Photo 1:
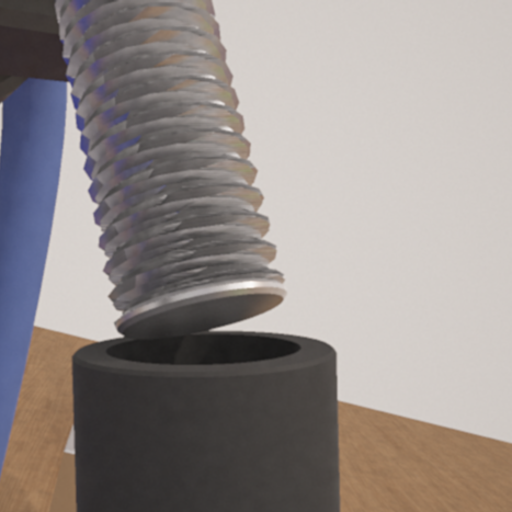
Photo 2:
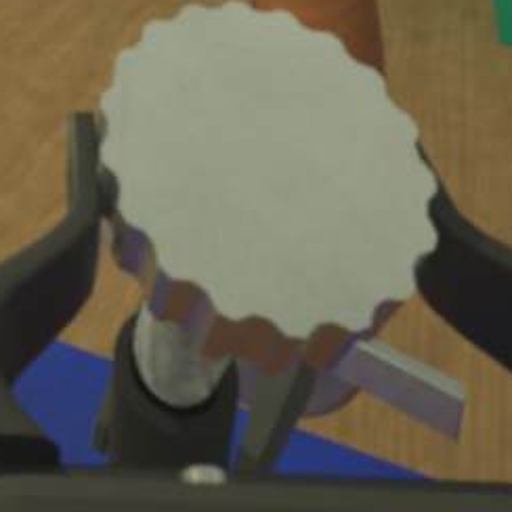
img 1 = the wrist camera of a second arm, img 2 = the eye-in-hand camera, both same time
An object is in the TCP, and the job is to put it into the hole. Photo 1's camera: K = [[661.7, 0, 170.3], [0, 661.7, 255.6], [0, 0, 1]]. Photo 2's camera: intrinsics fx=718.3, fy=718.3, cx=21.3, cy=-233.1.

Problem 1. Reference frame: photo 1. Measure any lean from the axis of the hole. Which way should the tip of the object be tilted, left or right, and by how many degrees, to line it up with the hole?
Left, 11.0 degrees

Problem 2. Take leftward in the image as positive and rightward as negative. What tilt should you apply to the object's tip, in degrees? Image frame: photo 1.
11.0°

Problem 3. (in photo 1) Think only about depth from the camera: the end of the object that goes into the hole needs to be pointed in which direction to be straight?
Away from the camera
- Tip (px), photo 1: [203, 318]
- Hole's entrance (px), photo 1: [202, 347]
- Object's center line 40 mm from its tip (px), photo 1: [134, 14]
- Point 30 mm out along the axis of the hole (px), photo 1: [195, 75]
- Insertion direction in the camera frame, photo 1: [0.03, 1.00, 0.02]
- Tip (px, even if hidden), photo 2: [176, 352]
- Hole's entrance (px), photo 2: [175, 364]
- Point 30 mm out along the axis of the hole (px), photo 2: [185, 265]
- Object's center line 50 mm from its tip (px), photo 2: [209, 268]
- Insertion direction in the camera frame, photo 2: [-0.01, 0.96, 0.28]
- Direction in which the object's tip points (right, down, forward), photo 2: [0.00, 0.80, 0.59]
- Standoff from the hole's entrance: 3 mm
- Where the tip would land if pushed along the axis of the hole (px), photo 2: [175, 363]
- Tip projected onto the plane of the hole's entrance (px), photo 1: [203, 347]
